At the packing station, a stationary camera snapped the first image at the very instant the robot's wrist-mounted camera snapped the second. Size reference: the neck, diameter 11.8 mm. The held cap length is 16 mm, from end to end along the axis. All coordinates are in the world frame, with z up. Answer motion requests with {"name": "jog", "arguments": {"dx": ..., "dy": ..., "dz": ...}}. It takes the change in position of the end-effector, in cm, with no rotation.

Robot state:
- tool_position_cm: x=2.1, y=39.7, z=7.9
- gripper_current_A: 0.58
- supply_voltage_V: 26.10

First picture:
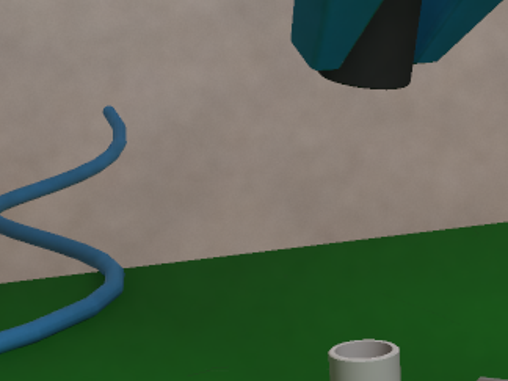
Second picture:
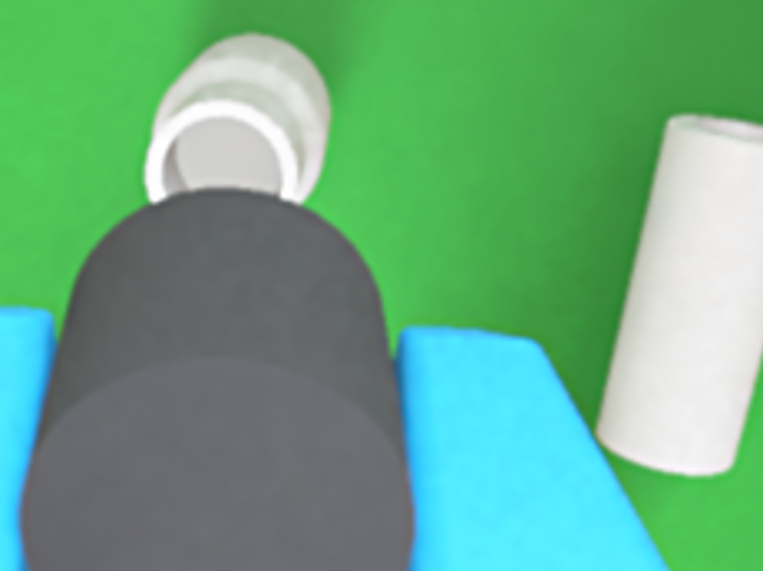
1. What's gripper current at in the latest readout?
0.58 A
